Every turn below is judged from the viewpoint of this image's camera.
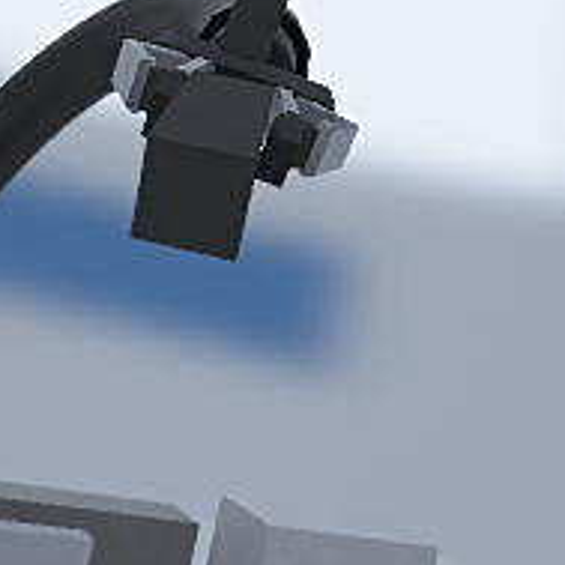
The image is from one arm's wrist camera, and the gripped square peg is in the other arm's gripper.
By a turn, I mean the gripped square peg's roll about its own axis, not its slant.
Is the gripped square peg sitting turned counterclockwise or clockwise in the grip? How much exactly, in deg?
counterclockwise, 9°
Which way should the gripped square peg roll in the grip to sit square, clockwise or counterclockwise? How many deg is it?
clockwise, 9°
